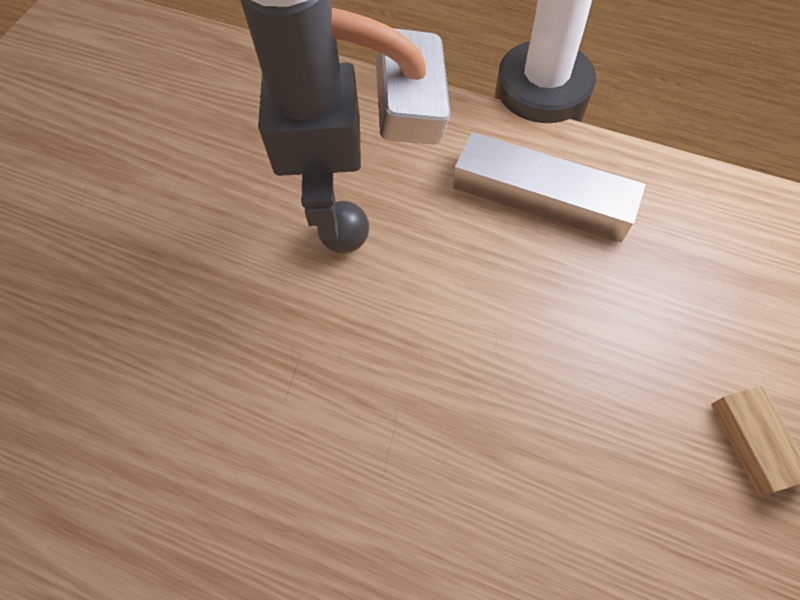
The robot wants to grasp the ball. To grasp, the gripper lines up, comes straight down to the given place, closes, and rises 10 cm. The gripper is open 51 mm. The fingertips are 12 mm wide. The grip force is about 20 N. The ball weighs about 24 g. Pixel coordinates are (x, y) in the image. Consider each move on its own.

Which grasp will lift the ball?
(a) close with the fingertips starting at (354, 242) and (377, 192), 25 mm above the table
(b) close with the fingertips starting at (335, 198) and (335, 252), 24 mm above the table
(b)
